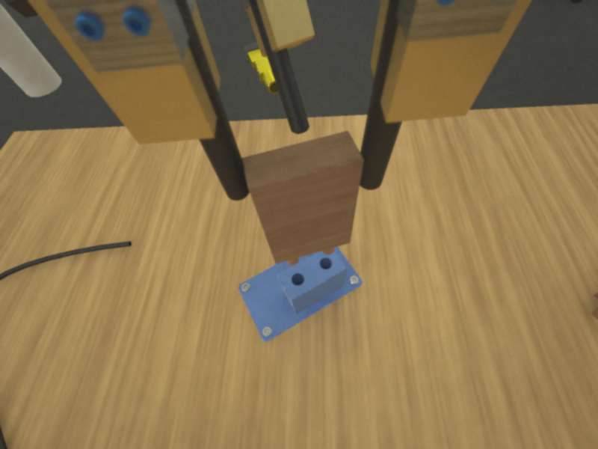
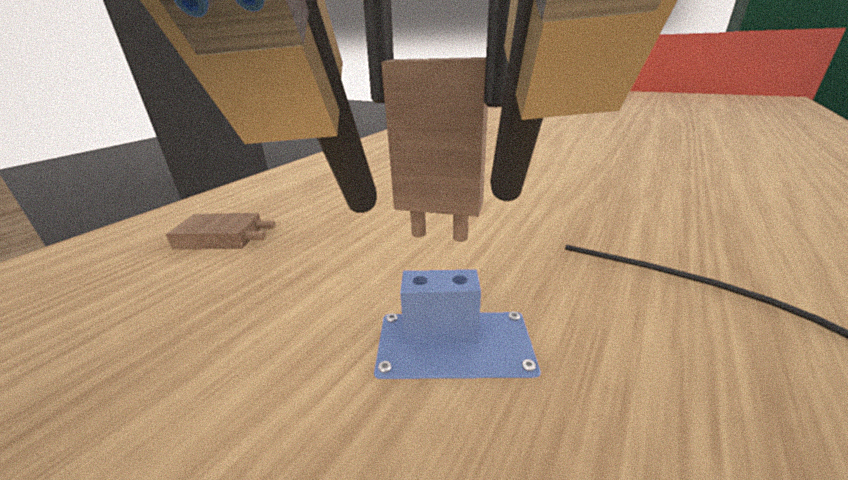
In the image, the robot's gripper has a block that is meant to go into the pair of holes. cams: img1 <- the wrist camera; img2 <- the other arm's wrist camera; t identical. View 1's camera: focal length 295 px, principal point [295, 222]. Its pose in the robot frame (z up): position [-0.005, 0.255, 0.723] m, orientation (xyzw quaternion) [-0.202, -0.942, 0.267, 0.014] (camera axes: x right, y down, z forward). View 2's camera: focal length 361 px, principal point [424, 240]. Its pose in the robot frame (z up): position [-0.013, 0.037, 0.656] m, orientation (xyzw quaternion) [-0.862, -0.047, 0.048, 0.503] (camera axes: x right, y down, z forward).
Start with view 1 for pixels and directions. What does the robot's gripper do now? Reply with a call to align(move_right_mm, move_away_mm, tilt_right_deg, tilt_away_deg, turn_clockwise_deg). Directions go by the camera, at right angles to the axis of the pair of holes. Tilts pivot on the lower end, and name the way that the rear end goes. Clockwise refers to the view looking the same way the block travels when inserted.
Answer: align(0.0, 0.0, 0, 0, -14)
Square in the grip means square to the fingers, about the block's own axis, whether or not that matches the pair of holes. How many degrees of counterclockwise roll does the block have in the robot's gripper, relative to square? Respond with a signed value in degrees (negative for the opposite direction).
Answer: 12
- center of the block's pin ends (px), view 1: [310, 254]
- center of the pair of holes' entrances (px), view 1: [311, 271]
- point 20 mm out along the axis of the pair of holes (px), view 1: [310, 258]
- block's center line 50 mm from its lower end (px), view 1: [305, 203]
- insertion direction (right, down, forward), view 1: [0.08, 0.51, 0.86]
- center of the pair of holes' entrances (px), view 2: [440, 280]
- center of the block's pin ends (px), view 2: [439, 236]
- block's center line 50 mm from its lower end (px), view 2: [437, 132]
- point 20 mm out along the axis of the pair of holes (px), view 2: [439, 247]
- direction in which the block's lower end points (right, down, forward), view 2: [0.04, 0.87, 0.50]
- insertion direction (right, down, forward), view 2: [0.03, 0.87, 0.49]
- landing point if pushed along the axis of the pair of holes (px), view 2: [440, 280]
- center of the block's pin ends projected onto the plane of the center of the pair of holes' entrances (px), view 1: [311, 271]
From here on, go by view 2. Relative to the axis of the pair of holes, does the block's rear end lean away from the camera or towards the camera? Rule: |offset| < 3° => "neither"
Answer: neither
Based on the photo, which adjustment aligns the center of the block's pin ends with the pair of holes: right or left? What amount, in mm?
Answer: 0.0 mm
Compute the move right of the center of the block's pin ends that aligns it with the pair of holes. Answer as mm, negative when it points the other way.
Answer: 0.0
